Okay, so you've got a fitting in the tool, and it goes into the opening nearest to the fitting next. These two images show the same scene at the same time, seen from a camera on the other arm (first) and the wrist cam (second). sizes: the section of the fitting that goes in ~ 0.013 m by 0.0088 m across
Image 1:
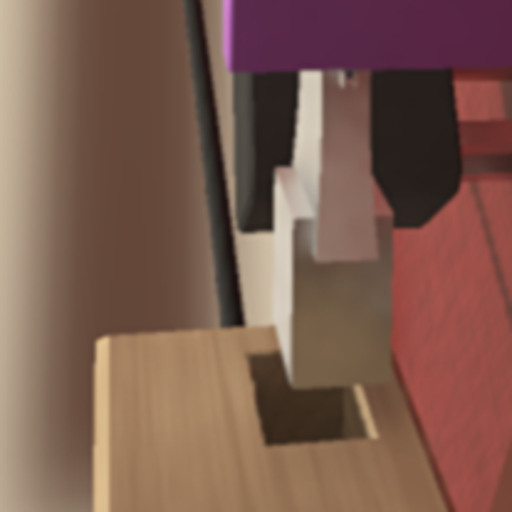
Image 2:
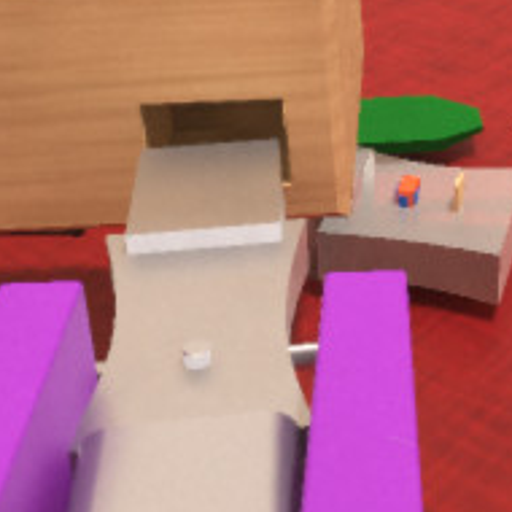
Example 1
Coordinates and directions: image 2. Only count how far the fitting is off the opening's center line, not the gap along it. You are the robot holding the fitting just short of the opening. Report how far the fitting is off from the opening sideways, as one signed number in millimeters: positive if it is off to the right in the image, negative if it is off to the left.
+0.7 mm
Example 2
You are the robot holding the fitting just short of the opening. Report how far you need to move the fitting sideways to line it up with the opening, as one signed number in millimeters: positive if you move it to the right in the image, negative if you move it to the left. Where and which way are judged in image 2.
-0.7 mm
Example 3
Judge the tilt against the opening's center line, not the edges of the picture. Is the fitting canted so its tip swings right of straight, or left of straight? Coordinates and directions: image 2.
Left
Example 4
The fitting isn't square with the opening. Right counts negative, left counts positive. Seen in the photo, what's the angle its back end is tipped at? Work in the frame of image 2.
-6°
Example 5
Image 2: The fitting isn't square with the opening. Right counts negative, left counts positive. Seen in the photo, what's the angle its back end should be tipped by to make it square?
6°
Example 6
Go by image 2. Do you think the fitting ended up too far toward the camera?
No
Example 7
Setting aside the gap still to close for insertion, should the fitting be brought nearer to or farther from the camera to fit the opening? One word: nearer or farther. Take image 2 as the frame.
nearer
